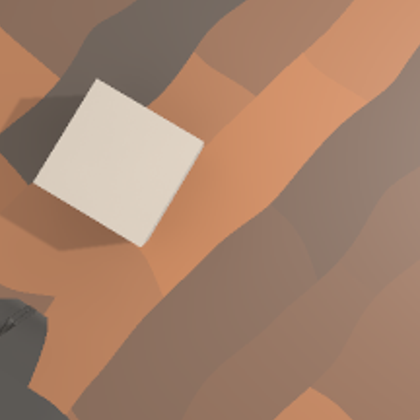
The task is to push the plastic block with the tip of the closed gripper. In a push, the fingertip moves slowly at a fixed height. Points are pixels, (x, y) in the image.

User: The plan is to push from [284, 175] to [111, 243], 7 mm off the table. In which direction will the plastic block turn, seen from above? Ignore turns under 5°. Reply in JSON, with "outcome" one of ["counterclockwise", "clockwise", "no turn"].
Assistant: {"outcome": "clockwise"}

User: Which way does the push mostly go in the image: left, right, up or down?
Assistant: left
